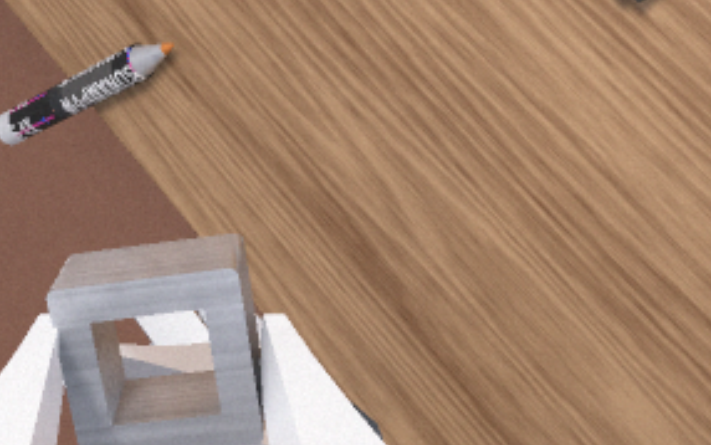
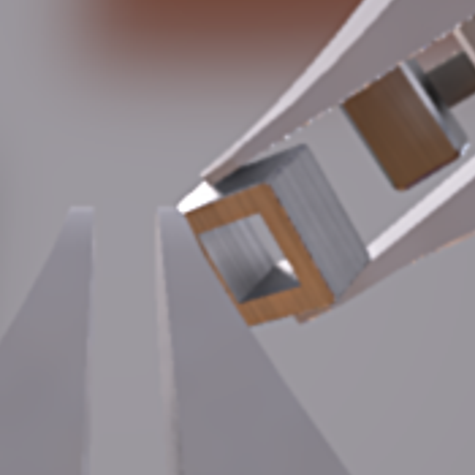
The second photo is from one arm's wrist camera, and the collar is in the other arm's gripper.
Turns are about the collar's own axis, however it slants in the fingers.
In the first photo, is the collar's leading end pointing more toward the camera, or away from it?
Away
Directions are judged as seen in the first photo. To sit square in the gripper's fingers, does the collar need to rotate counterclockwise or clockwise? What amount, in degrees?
10° clockwise
